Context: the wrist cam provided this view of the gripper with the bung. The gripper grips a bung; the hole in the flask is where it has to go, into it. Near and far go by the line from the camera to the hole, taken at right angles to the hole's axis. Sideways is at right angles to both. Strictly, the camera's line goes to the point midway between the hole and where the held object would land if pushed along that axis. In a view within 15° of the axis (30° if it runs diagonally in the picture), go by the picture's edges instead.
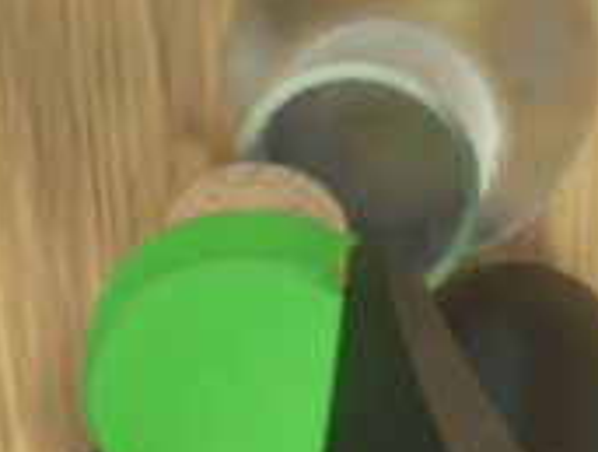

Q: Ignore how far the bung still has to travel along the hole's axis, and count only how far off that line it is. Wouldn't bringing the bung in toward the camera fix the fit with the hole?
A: Yes
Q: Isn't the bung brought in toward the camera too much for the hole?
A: No
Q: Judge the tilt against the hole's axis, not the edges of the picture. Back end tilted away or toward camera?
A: away
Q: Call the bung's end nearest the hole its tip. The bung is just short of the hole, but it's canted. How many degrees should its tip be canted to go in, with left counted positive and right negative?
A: -16°
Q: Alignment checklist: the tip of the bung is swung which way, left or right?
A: left
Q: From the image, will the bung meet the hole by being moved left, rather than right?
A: No
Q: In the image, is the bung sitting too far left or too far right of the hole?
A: Left
